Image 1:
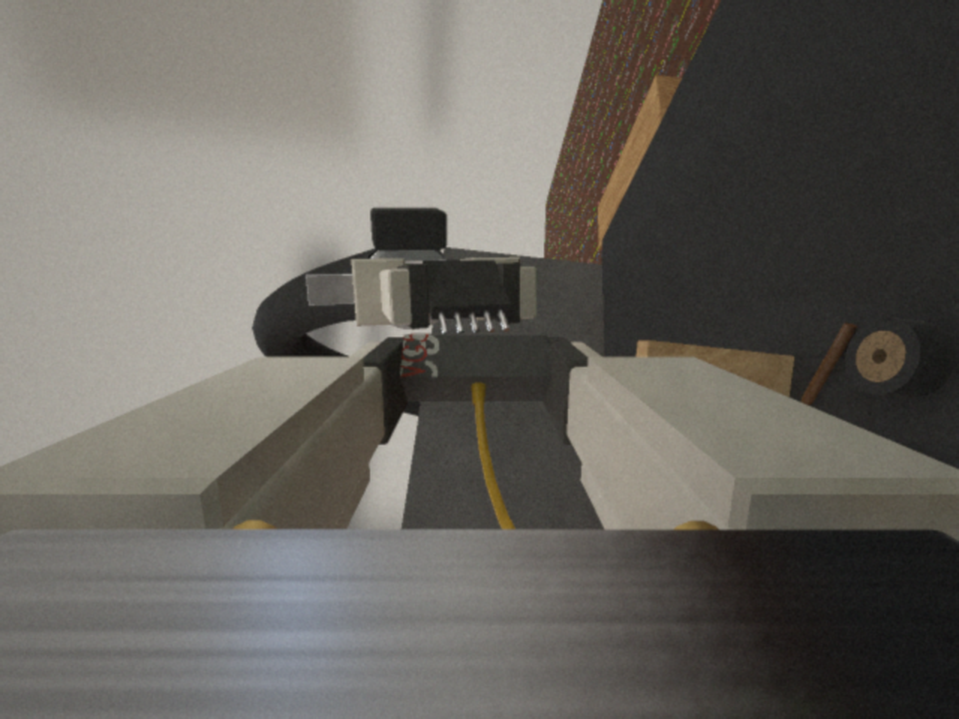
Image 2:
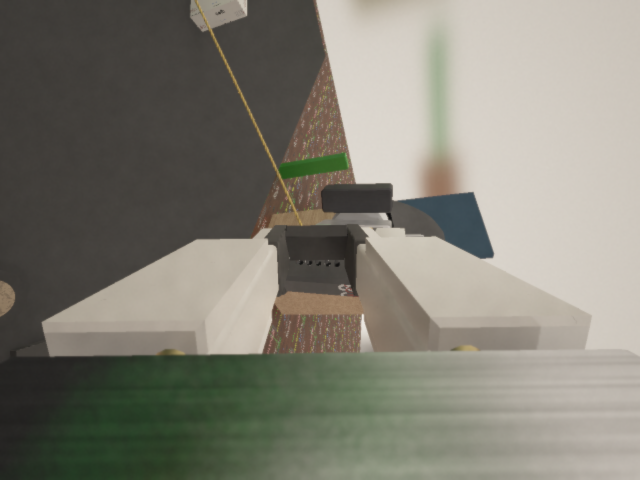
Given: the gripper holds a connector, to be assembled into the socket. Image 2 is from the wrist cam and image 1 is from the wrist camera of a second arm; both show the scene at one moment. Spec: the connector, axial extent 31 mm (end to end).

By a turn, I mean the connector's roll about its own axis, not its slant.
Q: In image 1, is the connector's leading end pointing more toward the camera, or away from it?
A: toward
